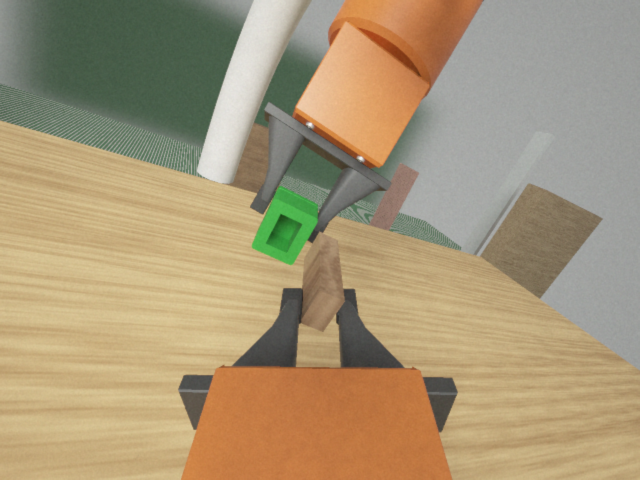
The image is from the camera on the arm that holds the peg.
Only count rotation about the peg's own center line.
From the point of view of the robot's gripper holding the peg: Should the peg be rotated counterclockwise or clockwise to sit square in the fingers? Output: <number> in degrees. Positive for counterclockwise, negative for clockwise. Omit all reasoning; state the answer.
27

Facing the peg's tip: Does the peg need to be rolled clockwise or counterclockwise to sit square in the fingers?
Clockwise

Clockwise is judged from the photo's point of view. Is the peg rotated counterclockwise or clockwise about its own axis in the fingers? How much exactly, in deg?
Clockwise, 27°

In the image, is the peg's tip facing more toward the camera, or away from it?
Away
